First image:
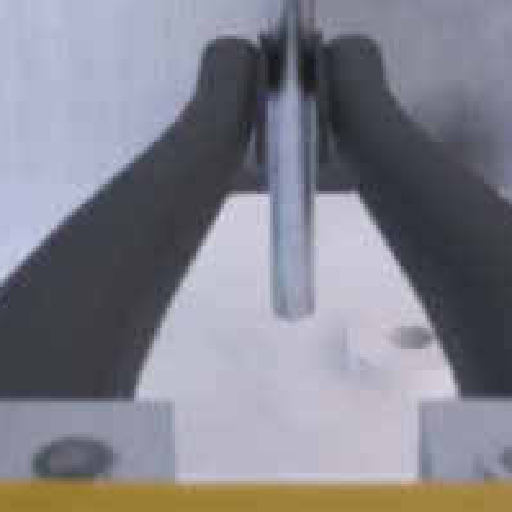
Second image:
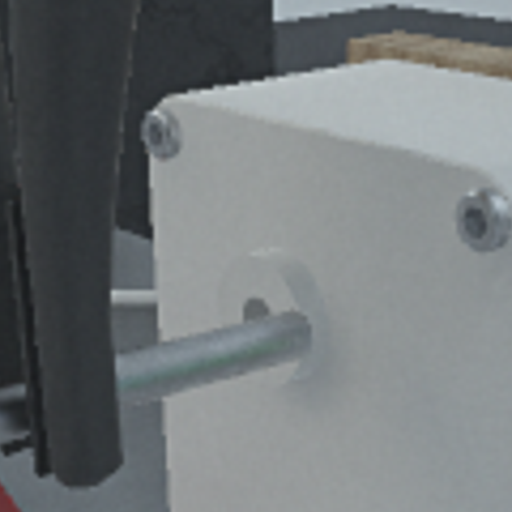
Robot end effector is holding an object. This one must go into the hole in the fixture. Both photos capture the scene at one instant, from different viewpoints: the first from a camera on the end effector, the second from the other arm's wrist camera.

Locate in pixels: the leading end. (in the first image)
[293, 311]
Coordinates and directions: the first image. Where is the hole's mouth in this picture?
[410, 337]
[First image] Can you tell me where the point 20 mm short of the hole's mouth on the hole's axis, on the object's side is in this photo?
[414, 205]
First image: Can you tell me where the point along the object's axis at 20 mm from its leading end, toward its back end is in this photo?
[292, 177]
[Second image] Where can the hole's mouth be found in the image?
[258, 320]
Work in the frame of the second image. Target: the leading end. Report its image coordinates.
[299, 333]
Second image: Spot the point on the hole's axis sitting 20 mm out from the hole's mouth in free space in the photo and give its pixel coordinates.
[128, 359]
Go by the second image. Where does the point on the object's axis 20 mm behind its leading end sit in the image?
[158, 371]
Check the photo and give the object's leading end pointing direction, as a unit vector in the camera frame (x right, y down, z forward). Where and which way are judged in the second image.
[0.75, -0.21, 0.63]
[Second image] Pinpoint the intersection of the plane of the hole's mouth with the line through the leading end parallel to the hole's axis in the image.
[341, 320]
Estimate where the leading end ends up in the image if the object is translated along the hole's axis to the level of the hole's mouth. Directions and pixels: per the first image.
[293, 354]
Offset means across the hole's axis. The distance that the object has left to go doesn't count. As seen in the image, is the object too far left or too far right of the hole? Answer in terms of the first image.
Too far left
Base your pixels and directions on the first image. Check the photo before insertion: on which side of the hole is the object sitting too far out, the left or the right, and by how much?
The left, 16.0 mm
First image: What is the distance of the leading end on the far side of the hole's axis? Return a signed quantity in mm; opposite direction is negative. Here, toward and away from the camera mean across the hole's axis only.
-5.1
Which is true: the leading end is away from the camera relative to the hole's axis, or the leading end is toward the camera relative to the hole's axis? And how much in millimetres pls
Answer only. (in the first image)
5.1 mm toward
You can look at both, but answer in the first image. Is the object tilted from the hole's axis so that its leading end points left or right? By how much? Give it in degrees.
0 degrees
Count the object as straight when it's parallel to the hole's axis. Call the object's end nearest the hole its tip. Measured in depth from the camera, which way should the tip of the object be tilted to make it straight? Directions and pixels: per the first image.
Toward the camera
